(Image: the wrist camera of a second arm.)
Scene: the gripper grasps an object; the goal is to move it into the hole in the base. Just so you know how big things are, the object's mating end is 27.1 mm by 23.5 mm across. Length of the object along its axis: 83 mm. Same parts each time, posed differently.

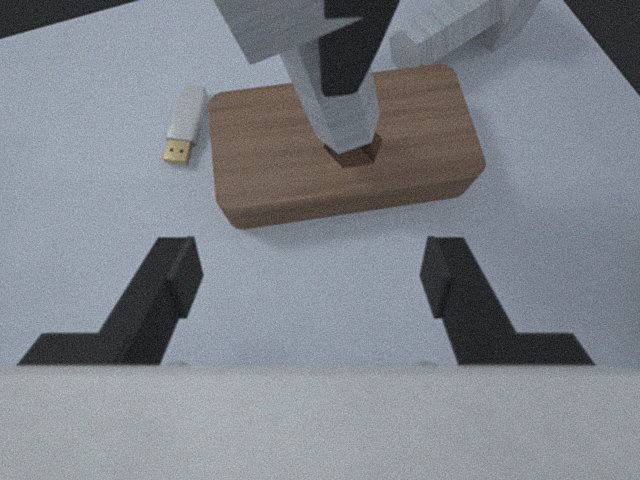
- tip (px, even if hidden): (348, 127)
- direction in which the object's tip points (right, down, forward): [0.27, 0.35, 0.90]

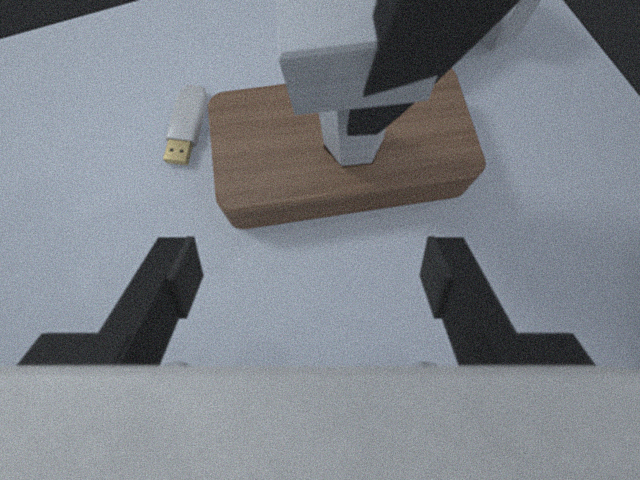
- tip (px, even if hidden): (353, 140)
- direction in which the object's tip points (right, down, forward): [0.09, 0.19, 0.98]

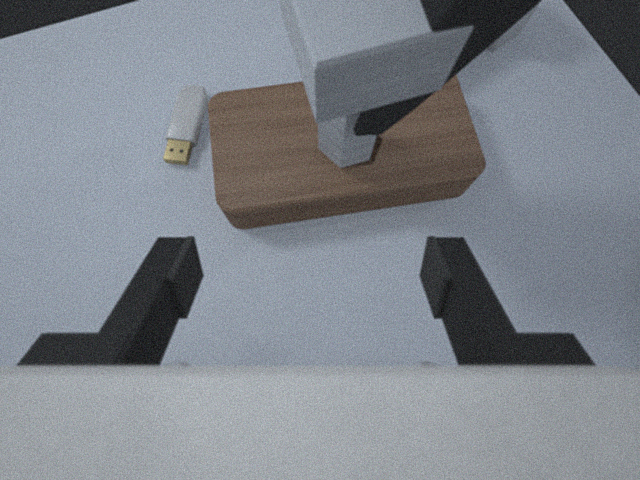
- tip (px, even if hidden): (347, 141)
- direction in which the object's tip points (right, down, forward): [0.01, 0.20, 0.98]

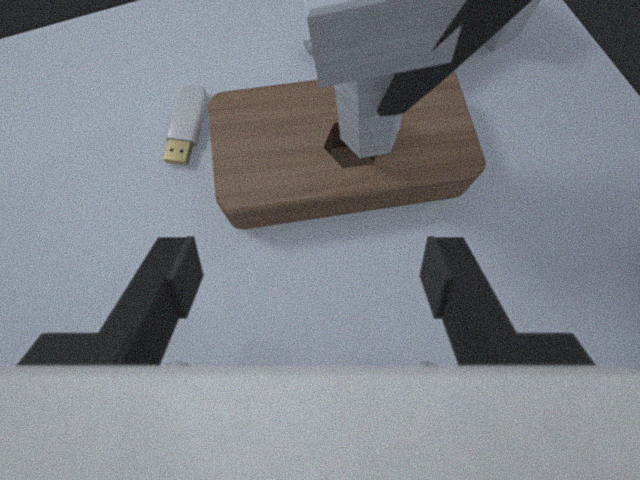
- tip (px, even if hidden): (370, 133)
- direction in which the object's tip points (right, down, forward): [0.12, 0.29, 0.95]
